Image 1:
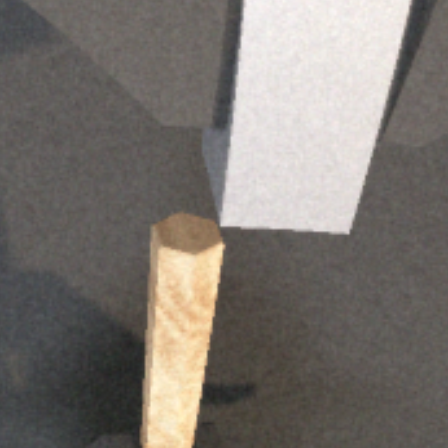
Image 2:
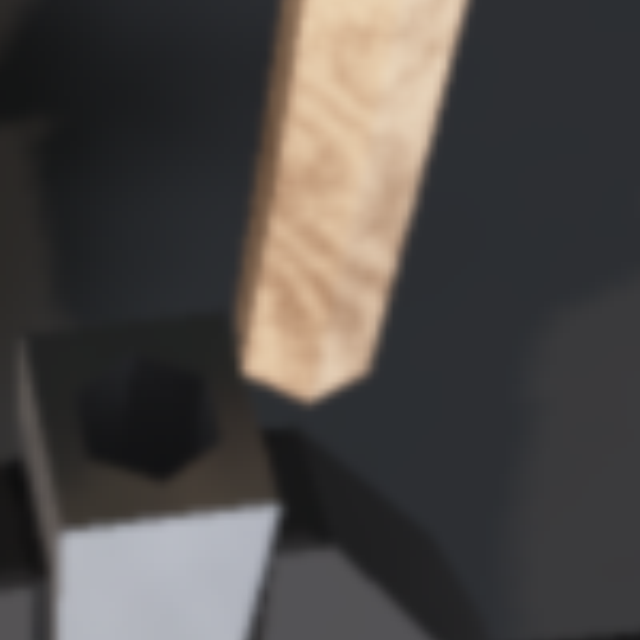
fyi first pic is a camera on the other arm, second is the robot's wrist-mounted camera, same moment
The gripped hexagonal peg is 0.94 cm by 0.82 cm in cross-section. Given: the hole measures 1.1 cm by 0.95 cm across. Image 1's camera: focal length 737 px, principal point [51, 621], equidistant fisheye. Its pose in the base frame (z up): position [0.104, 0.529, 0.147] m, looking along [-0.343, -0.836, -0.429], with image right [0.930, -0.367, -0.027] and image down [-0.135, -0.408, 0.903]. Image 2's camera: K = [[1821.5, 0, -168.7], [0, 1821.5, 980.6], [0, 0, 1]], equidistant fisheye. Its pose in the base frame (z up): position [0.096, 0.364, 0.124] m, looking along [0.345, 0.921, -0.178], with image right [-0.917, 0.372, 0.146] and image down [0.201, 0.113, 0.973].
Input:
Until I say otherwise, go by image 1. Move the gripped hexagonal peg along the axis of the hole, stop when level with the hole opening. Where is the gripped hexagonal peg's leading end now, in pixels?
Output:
[191, 186]
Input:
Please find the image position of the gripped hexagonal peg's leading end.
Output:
[187, 233]
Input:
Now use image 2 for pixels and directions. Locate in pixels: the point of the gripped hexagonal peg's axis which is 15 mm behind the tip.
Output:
[331, 200]
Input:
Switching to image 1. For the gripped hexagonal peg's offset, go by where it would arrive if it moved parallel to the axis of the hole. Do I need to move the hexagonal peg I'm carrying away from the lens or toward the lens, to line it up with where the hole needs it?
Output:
I need to move it away from the lens.
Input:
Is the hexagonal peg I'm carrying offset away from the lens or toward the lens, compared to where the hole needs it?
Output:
It's offset toward the lens.
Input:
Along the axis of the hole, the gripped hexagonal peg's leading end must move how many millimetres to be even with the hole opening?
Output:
8 mm
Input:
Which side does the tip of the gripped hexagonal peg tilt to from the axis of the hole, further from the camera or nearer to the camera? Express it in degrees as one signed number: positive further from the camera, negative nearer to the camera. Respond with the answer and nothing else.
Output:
-1
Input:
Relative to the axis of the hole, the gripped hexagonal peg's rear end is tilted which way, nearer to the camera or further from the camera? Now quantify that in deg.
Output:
1° further
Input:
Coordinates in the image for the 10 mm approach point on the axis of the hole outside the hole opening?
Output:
[261, 247]
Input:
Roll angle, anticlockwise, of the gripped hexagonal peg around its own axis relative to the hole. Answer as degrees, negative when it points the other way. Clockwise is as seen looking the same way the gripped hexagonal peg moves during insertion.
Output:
-7
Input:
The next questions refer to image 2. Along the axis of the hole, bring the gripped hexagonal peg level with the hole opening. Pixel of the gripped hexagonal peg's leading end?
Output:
[286, 405]
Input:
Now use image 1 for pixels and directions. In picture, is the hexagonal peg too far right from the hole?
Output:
No
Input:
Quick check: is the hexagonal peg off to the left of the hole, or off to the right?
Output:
It's off to the left.
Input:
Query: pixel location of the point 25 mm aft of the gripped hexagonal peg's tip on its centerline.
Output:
[175, 356]
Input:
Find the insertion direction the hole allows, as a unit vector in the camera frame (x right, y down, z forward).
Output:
[-0.07, -0.35, -0.94]
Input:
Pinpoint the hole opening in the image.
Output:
[272, 187]
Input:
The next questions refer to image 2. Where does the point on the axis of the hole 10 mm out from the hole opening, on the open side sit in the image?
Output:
[156, 334]
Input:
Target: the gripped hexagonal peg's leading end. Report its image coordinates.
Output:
[300, 344]
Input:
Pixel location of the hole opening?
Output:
[147, 417]
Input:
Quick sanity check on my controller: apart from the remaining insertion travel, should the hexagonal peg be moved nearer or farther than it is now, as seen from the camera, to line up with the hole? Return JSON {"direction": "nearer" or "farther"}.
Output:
{"direction": "nearer"}
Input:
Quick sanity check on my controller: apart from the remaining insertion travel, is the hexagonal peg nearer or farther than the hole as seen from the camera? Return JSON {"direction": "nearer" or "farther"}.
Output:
{"direction": "farther"}
